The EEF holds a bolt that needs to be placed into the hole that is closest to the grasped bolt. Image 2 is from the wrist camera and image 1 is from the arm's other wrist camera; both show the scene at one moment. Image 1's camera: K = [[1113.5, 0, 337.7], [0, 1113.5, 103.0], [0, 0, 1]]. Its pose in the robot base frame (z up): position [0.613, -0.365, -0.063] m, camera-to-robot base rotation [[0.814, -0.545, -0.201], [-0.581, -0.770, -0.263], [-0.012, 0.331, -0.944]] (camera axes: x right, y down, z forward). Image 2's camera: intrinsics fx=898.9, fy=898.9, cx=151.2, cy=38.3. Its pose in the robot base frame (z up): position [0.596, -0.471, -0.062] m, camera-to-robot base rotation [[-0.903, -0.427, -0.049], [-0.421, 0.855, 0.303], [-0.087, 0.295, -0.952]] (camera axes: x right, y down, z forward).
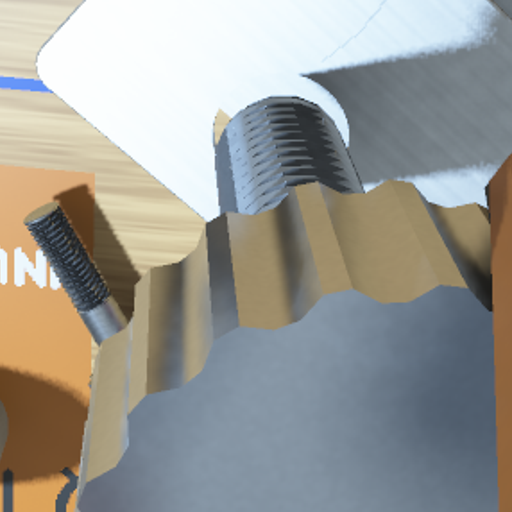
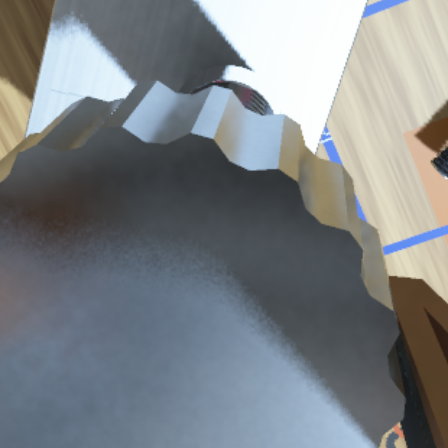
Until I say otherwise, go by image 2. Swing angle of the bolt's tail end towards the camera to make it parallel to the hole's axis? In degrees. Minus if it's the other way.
-7.4
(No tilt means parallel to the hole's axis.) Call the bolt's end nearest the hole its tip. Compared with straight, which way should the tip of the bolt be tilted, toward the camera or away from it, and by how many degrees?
Toward the camera, 7.4°
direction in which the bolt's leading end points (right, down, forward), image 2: [0.17, -0.17, 0.97]
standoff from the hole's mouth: 7 mm
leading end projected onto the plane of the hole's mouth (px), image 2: [226, 115]
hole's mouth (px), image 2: [226, 117]
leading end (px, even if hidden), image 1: [280, 155]
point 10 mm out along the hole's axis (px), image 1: [276, 162]
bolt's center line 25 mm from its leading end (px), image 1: [298, 224]
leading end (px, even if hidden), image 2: [226, 128]
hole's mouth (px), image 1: [280, 138]
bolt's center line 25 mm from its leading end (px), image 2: [212, 169]
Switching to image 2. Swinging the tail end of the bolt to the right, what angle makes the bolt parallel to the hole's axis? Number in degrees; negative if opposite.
4.8
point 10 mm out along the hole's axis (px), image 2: [226, 137]
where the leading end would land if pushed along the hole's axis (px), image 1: [282, 139]
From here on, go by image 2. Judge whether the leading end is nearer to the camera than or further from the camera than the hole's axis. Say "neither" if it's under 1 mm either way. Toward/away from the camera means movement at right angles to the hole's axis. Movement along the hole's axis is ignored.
neither
